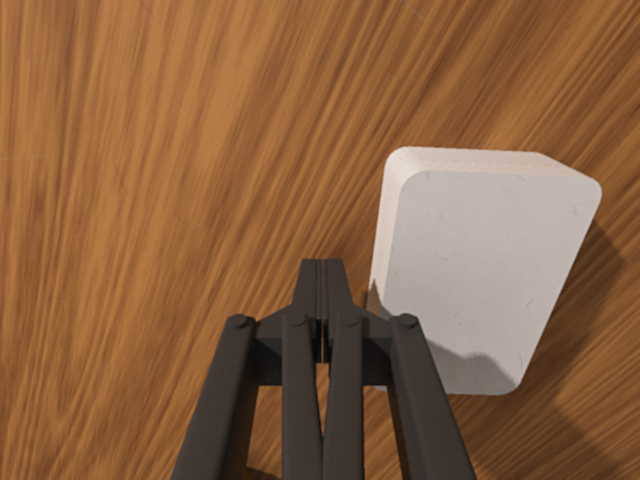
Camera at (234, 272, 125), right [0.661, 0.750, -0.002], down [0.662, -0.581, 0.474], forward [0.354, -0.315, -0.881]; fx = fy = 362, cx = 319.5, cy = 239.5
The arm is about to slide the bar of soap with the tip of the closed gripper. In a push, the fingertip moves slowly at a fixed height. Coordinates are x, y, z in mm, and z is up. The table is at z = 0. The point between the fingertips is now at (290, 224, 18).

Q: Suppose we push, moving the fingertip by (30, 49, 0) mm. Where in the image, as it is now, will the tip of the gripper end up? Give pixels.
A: (485, 257)

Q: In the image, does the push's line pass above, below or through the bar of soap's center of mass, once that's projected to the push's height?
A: Above it

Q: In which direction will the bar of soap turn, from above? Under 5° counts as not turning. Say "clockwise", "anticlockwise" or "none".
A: clockwise
